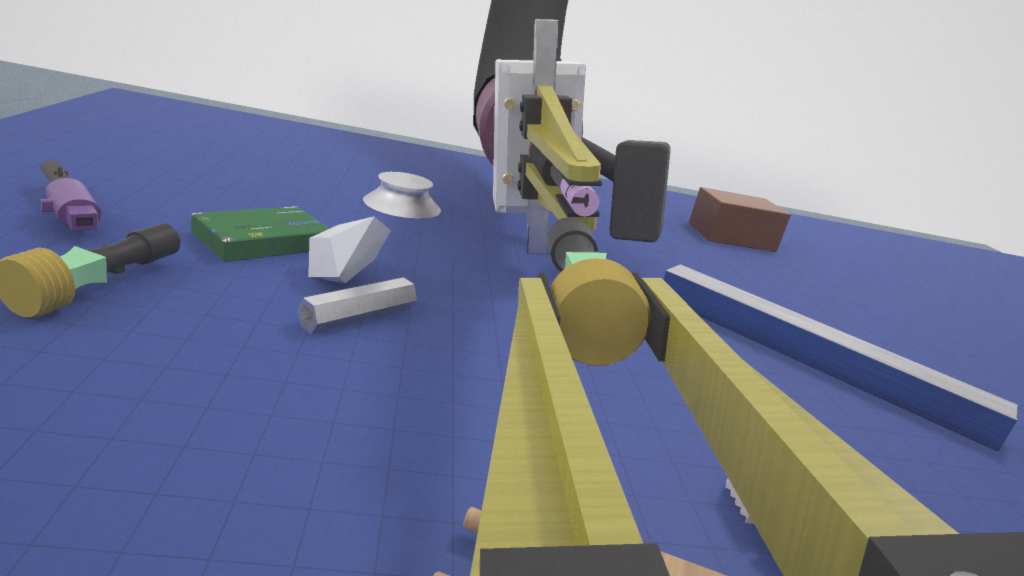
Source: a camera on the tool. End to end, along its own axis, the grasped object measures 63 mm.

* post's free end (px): (585, 202)
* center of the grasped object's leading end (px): (568, 238)
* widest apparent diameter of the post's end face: 28 px
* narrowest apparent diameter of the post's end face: 27 px
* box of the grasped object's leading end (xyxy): [546, 217, 590, 259]
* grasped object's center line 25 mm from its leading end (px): (579, 265)
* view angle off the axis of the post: 17°
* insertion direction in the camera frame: [-0.07, -0.35, 0.93]
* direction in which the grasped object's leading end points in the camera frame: [-0.03, -0.34, 0.94]

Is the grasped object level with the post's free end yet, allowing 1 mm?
yes
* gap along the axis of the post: 0.4 mm
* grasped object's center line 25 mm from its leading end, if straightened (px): (583, 265)
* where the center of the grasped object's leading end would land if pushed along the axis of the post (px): (568, 237)

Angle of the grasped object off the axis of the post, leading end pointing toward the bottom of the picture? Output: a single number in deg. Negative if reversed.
0

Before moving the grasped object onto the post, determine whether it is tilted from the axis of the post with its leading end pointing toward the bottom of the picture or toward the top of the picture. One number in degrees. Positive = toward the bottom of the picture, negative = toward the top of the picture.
0

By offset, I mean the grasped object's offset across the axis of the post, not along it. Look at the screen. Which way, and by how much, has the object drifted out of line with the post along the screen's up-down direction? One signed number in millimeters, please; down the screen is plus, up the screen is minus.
+10.6 mm

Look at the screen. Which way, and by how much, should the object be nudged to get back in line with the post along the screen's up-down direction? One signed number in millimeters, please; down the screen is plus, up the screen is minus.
-10.6 mm

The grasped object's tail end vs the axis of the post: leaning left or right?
left
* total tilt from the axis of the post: 3°
